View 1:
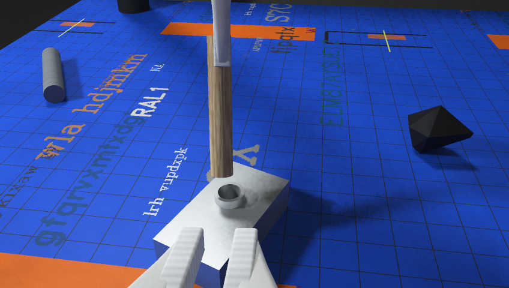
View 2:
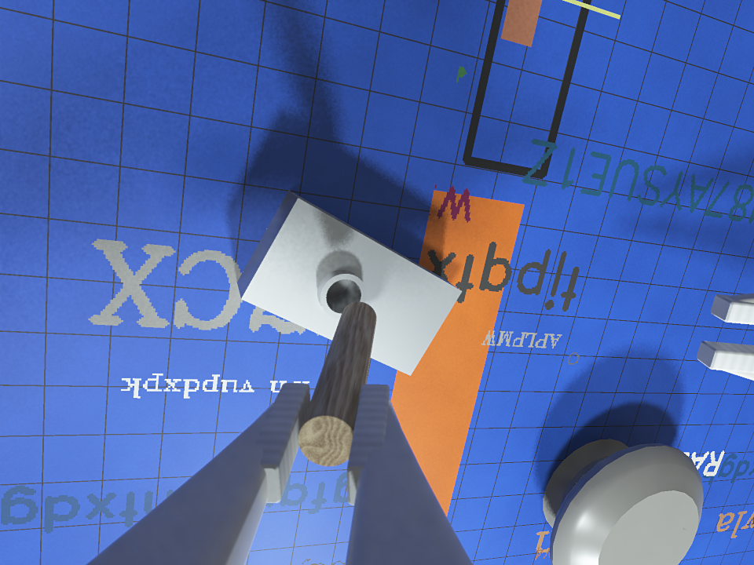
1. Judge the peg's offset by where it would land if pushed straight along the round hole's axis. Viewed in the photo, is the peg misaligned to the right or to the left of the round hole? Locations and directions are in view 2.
Right
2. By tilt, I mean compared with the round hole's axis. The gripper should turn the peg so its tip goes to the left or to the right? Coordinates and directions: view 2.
So the tip goes to the left.
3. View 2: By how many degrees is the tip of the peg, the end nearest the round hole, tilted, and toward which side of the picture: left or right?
21.6° to the right
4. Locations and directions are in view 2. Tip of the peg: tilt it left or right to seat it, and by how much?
Left by 21.6°
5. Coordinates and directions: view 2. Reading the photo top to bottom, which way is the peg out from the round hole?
Toward the bottom
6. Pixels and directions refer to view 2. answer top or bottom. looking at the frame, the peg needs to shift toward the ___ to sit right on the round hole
top
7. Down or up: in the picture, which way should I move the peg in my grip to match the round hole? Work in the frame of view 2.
up
